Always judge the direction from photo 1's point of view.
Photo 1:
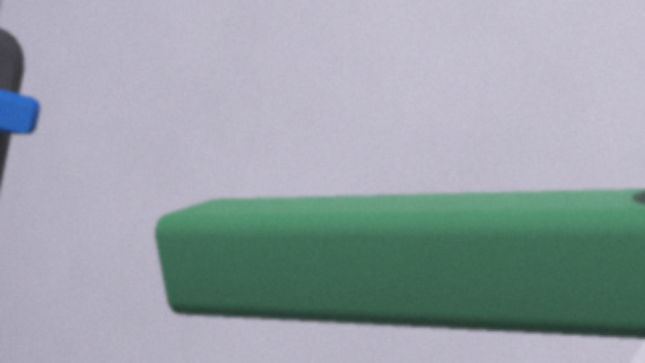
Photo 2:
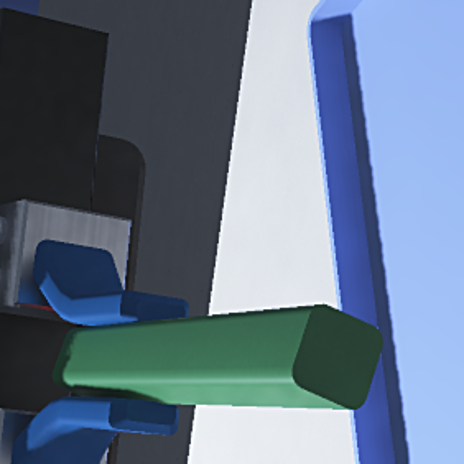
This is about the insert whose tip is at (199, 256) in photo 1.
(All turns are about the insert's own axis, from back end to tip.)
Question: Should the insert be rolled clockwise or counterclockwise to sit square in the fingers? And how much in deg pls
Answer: Clockwise, 15°
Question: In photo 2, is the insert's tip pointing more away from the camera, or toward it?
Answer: Toward
